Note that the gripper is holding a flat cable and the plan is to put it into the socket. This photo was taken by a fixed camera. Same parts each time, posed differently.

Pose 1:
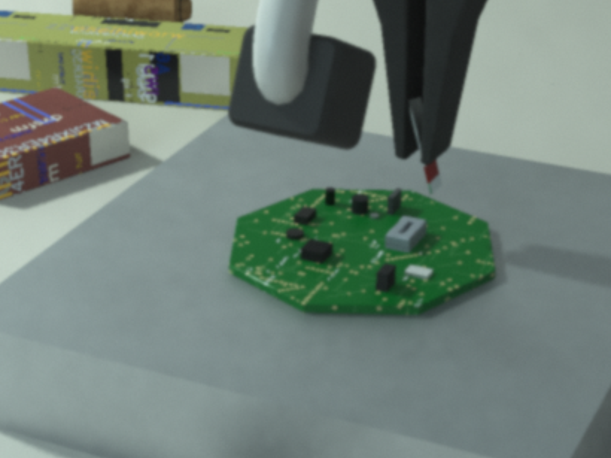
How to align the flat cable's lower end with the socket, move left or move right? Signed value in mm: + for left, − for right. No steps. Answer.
9.4
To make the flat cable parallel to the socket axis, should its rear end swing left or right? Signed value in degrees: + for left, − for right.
-16.6
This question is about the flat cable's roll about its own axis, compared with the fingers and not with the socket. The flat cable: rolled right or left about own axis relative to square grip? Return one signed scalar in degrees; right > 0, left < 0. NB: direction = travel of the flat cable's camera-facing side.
4.4
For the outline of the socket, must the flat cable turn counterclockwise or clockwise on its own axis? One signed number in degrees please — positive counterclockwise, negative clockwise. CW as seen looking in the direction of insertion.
0.7
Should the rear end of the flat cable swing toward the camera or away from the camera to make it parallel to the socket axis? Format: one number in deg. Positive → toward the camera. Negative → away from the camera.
6.1

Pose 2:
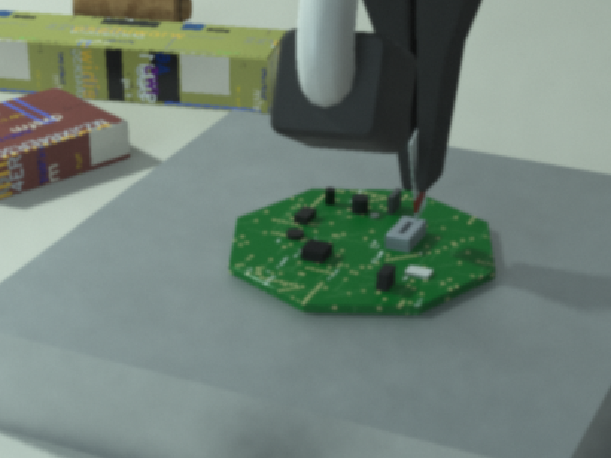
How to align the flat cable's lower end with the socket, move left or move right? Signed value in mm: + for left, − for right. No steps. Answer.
4.6
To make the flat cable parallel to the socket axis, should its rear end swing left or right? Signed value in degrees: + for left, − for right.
-5.9
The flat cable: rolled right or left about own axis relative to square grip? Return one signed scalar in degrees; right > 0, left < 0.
-1.5
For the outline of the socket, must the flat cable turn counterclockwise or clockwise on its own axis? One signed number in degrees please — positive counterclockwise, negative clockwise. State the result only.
-1.8
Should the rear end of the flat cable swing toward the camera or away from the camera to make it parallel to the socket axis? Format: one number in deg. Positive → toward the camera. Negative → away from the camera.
-20.9

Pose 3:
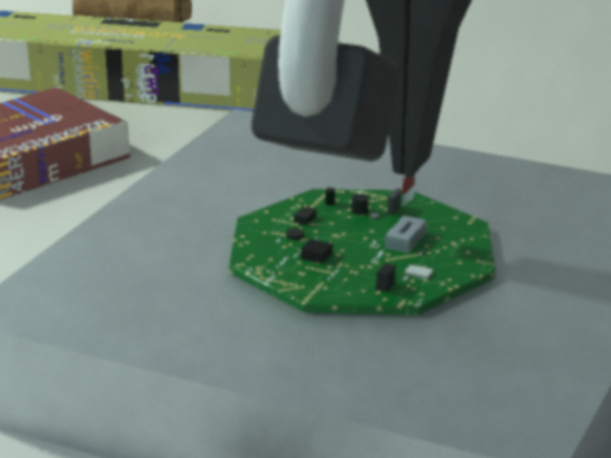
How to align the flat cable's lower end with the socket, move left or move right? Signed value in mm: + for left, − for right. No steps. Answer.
0.0
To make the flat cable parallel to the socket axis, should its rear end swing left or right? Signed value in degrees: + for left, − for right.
0.0
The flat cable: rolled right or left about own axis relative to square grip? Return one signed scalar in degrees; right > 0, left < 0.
0.0
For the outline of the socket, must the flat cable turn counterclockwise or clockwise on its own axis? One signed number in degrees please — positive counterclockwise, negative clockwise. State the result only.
0.0
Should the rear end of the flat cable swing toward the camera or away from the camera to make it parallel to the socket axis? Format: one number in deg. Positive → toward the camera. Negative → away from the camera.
0.0

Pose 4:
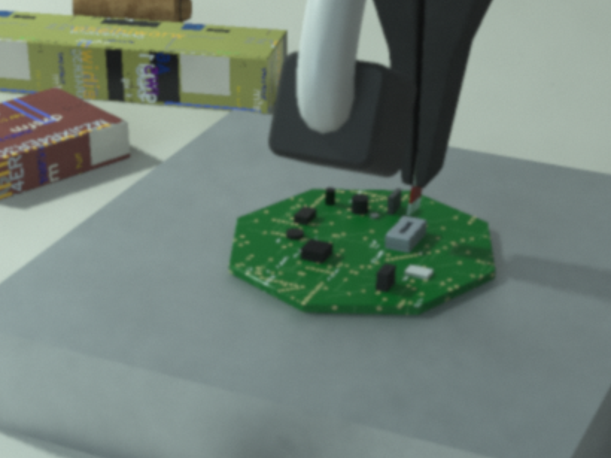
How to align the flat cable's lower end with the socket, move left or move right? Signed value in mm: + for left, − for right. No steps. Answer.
2.0
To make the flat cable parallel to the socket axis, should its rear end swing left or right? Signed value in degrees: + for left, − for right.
5.7
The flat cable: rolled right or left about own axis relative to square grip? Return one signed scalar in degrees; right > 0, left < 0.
-1.1
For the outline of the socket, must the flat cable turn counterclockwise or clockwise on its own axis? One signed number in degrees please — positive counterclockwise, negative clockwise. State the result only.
1.2
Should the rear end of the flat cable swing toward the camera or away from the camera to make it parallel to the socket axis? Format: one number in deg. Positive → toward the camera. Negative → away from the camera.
2.9

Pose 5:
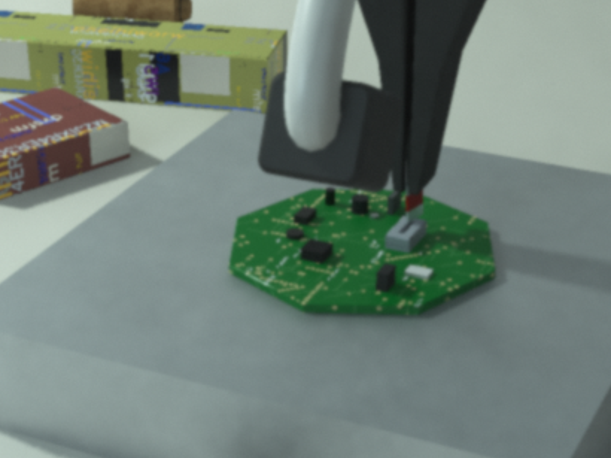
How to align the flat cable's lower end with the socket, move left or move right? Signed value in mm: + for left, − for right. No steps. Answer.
2.7
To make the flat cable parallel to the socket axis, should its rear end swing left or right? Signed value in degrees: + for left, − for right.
-3.9
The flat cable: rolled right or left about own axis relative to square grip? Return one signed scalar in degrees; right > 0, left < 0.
-13.4
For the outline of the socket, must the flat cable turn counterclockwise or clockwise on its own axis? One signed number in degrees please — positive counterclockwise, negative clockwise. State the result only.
13.4
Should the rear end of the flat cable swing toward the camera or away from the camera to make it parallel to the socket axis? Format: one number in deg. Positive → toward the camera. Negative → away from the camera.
1.9

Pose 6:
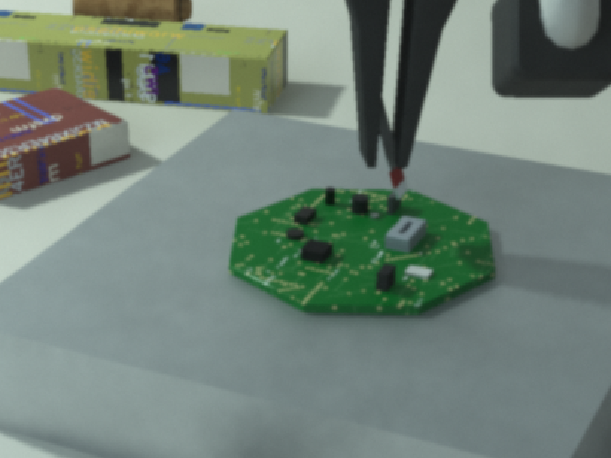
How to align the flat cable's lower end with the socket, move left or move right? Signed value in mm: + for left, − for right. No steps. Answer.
-1.9
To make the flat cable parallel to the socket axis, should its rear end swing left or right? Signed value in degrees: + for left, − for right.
-17.5
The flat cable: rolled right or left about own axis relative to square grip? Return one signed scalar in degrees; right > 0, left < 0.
-30.2
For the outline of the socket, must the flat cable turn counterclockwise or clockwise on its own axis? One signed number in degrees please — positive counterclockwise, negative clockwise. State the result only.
-2.2
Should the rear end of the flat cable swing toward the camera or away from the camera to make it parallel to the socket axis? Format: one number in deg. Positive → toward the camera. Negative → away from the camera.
7.1

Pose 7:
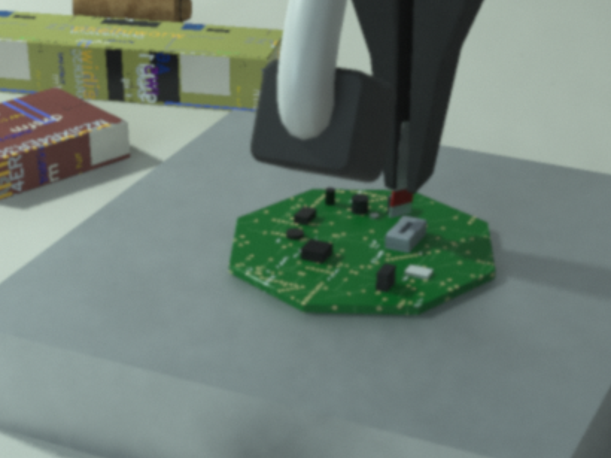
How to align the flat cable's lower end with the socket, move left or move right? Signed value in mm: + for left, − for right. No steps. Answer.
-2.5
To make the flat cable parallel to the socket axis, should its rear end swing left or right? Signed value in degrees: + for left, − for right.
4.9
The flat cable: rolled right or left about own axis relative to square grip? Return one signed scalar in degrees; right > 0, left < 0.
-30.3
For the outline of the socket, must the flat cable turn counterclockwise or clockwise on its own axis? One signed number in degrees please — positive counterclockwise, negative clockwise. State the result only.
30.3
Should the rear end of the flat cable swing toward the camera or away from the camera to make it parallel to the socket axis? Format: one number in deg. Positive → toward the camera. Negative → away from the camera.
-2.1

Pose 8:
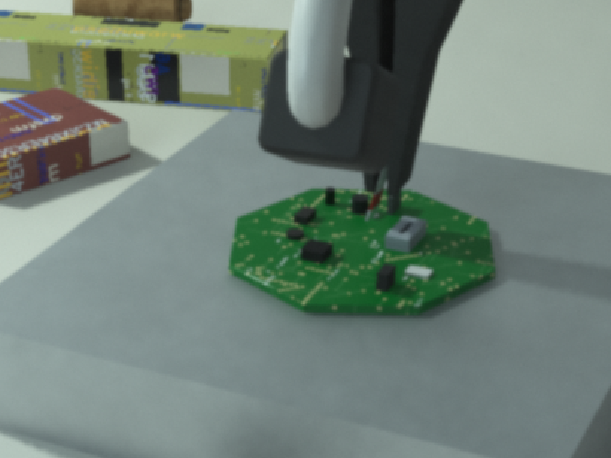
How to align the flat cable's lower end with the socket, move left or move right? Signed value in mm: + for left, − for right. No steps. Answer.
-12.5
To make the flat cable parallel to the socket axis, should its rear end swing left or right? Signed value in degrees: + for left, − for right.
14.9
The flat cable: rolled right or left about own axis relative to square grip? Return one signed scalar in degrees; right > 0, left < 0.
-1.0
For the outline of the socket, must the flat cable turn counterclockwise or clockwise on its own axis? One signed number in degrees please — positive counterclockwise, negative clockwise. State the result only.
-1.9
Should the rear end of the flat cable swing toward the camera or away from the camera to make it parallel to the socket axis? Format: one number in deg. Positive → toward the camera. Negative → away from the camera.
3.3
